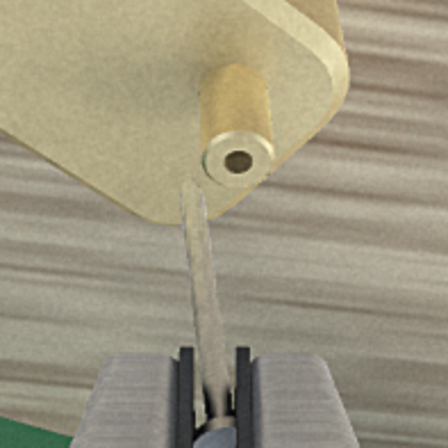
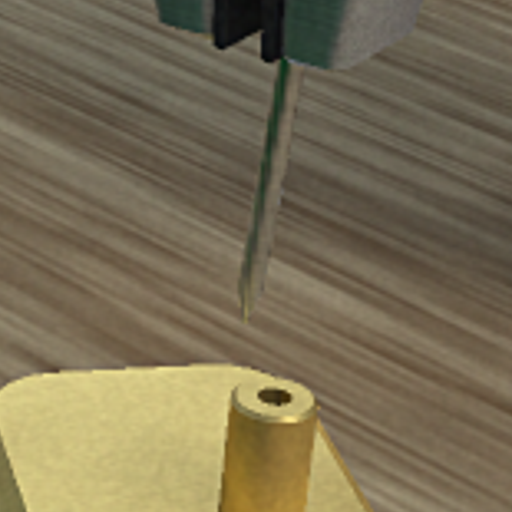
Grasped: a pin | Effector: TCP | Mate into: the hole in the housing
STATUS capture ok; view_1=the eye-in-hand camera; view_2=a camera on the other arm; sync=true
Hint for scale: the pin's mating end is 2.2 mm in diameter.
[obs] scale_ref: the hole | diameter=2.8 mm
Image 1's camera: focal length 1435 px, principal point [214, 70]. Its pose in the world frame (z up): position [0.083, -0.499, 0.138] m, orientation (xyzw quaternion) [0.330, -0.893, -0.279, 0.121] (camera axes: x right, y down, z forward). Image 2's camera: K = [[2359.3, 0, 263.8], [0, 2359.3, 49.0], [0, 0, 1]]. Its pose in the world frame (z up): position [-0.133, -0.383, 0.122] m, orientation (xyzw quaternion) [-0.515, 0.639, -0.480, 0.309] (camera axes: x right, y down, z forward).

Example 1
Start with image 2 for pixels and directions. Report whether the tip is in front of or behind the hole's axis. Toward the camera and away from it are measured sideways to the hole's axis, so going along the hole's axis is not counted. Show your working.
Image 2: tip at [244, 322], hole at [274, 396]
Image 1: tip at [188, 173], hole at [238, 162]
Let g be the gap along the axis, d the offset away from image 2's camera, and s the offset to the right in image 2
s ≈ -3.1 mm
In image 2 it looks 5.6 mm out along the axis: 0.88 g + 0.48 d = 5.6
In image 1 it looks 0.7 mm out along the axis: 0.63 g - 0.7 d - 0.34 s = 0.7
Solving: g = 4.1 mm, d = 4.2 mm
Answer: behind
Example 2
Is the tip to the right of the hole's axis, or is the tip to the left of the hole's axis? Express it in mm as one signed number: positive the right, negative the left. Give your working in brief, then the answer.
Tip at [244, 322], hole at [274, 396]
Gap along the axis ≈ 4.1 mm
Pushed straight in, it lands at [239, 367]
Its miss has a component of 38.4 px to the left
Scale that way ≈ 12.56 px/mm
Offset = 38.4 / 12.56 = 3.1 mm
Answer: -3.1
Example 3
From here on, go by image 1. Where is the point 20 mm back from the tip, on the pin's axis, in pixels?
[208, 329]
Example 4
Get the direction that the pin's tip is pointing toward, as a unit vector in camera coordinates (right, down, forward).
[-0.09, -0.56, 0.82]
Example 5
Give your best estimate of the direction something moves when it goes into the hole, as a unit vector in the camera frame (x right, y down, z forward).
[-0.03, -0.58, 0.81]
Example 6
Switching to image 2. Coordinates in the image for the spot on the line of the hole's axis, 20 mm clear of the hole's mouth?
[301, 164]
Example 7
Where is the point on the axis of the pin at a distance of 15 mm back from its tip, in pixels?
[275, 152]
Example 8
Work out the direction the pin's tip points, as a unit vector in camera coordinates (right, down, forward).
[-0.16, 0.92, 0.36]
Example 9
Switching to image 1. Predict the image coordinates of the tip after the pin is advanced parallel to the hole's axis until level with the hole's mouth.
[188, 145]
